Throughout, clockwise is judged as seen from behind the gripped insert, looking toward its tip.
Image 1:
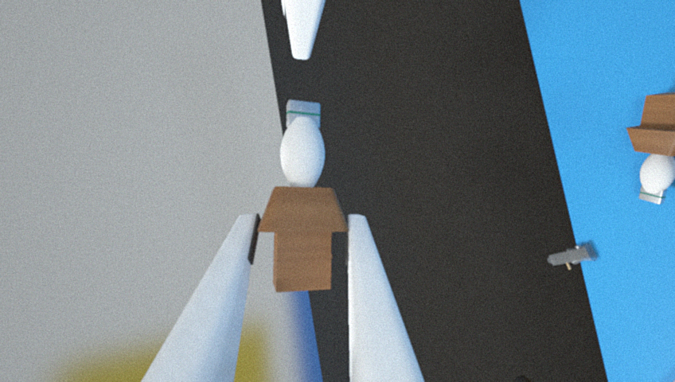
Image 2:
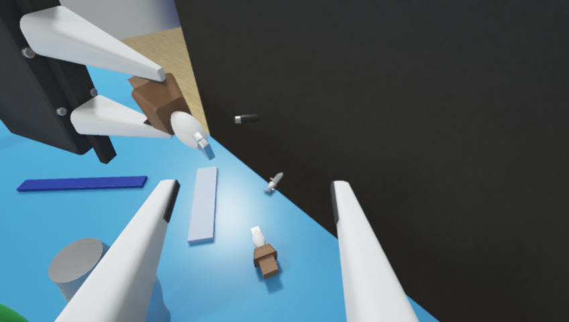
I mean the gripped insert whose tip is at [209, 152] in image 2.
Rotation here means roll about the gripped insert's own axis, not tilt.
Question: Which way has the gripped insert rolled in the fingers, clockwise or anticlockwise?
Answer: Clockwise
